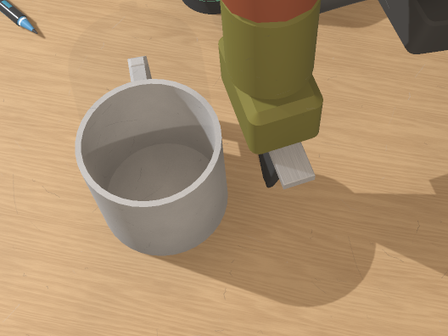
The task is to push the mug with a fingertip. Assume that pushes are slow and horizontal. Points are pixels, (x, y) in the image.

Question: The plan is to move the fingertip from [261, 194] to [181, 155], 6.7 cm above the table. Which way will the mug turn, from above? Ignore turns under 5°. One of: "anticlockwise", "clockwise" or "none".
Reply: none

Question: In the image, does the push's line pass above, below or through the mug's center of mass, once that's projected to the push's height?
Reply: Through it

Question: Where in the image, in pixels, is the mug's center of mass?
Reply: [157, 167]

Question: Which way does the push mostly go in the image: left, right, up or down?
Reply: left
